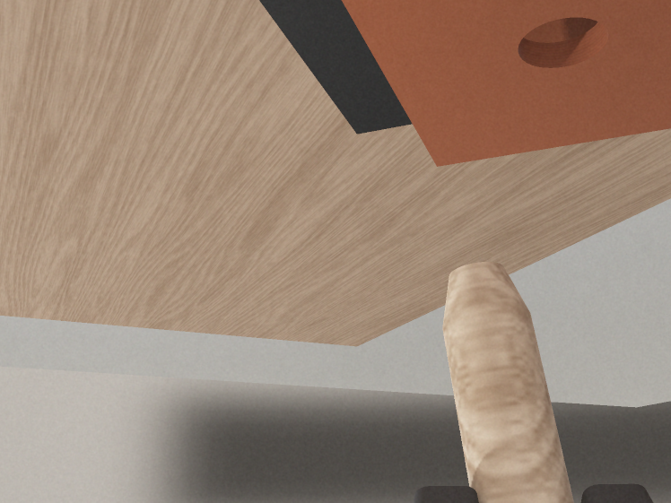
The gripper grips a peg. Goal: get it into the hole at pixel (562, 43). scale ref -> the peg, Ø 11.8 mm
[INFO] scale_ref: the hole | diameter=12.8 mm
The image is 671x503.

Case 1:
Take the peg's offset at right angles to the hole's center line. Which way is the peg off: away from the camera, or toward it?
away
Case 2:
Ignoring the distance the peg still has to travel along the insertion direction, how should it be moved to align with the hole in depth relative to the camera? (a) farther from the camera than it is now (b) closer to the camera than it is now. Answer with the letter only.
b
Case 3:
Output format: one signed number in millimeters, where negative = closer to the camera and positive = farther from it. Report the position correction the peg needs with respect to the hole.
-4
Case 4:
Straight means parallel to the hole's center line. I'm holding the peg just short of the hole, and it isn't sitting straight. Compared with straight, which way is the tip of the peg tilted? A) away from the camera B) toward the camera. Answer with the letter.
A
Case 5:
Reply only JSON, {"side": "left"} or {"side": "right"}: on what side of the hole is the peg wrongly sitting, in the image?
{"side": "left"}
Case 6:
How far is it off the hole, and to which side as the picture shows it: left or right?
16 mm to the left
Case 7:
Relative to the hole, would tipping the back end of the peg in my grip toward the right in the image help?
No
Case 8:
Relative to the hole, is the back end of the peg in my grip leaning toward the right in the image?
Yes
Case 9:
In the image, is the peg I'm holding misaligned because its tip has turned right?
No
